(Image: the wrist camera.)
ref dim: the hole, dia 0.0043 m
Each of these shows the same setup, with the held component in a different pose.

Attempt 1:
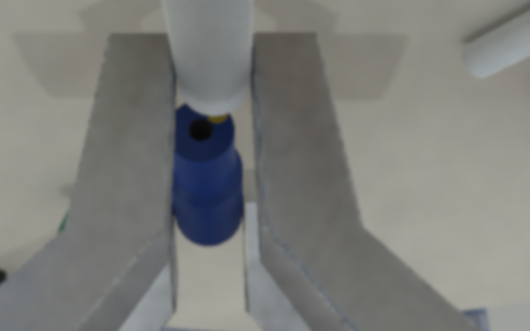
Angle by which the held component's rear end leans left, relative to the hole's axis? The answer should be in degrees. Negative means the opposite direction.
+1

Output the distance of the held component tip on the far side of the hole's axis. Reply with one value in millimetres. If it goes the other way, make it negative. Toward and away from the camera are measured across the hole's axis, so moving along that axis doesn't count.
+1.3

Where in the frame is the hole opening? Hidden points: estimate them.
x=200, y=129

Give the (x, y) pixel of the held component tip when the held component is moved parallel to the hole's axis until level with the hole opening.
x=217, y=121

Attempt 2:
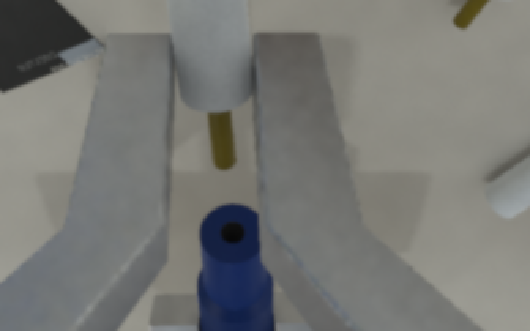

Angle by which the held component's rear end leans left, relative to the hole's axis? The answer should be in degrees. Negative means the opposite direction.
+3

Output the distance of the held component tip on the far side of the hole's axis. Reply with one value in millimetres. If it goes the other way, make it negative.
-1.2

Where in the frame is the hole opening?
x=232, y=232

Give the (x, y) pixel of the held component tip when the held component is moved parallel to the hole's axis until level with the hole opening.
x=228, y=238

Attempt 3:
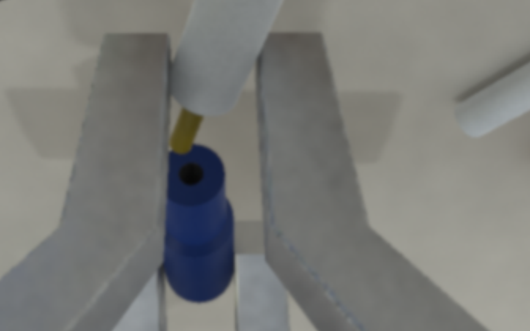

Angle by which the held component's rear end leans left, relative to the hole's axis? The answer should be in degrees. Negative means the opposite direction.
-18

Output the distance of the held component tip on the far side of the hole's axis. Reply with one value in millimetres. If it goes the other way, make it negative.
-0.2

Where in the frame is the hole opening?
x=191, y=173

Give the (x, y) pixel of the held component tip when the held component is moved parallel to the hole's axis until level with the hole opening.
x=183, y=175

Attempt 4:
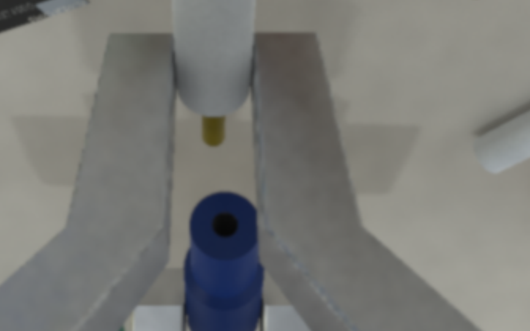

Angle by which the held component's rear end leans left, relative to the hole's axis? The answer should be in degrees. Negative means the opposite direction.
0

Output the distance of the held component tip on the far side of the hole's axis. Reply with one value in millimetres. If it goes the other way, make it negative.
+10.5

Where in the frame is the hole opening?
x=225, y=224

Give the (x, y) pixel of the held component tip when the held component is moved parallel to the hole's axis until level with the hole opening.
x=213, y=168
